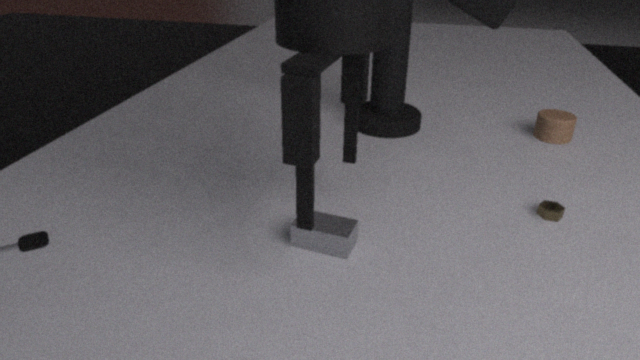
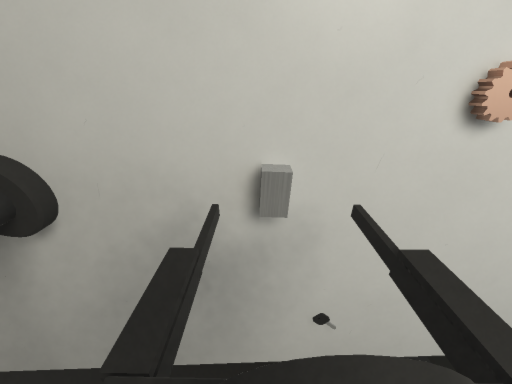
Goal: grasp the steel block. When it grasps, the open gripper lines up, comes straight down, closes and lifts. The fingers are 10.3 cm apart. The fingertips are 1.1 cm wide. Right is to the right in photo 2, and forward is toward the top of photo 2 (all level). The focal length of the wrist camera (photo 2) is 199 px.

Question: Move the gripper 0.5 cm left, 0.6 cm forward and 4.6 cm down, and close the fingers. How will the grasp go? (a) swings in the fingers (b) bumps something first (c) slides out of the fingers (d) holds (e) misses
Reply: d

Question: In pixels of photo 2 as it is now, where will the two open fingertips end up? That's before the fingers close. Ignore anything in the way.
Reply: (222, 178) and (328, 178)

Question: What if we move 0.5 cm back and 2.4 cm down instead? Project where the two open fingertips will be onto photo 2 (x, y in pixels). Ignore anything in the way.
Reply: (224, 200) and (339, 200)
